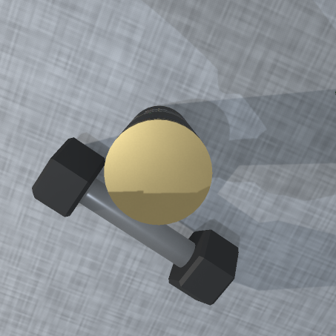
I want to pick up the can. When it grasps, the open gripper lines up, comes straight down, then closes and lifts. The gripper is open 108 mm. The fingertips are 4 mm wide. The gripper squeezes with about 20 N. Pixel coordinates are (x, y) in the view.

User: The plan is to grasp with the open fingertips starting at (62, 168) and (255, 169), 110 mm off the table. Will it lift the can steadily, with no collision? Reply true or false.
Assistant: true
